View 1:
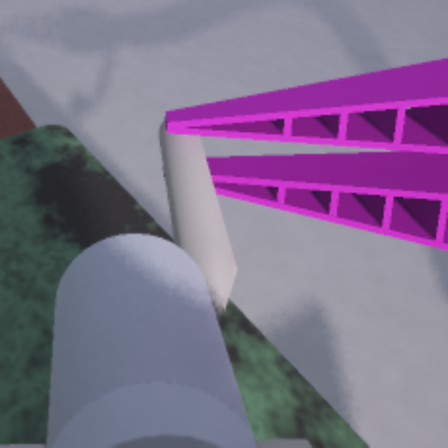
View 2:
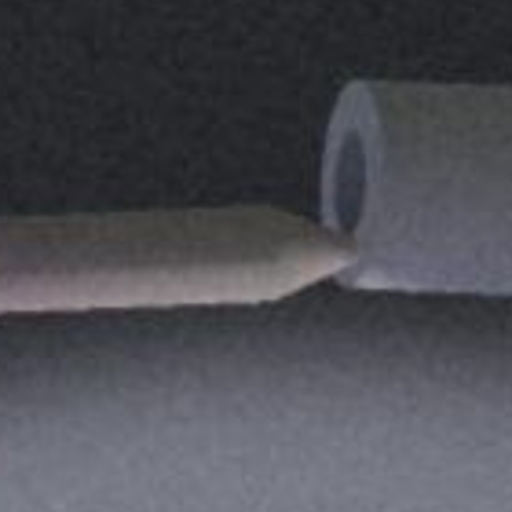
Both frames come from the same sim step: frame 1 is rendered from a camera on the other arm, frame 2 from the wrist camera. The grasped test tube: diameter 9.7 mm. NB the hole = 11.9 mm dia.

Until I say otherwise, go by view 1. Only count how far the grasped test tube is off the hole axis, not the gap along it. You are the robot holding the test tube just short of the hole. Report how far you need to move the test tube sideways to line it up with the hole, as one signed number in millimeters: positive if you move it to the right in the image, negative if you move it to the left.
-12.2 mm
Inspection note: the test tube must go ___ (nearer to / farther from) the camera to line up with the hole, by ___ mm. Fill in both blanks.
Nearer to, 6.0 mm
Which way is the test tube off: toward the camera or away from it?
Away from the camera, 6.0 mm.
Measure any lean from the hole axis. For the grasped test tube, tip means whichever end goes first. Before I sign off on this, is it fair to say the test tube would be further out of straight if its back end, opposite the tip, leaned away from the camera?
No
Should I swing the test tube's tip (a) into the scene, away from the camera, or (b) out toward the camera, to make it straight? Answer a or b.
b
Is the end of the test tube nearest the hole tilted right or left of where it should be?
left
